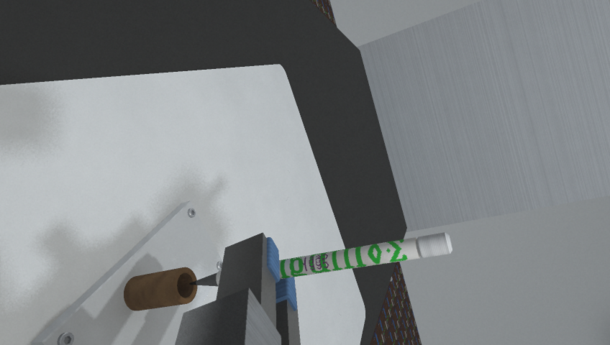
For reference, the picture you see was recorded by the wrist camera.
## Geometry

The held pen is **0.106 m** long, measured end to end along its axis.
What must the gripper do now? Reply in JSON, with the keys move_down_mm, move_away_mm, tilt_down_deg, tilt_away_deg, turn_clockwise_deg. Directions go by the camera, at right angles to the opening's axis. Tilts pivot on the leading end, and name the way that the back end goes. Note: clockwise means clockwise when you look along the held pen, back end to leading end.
{"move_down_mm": 0.3, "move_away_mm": 0.4, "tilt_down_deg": 0, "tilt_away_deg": 0, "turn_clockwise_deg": 0}
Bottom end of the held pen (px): [189, 283]
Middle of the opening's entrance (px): [186, 285]
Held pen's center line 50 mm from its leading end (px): [295, 267]
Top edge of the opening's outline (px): [185, 272]
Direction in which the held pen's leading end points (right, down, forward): [-0.91, 0.23, 0.35]
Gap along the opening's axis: 2.3 mm
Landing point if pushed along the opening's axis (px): [185, 284]
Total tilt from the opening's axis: 0°
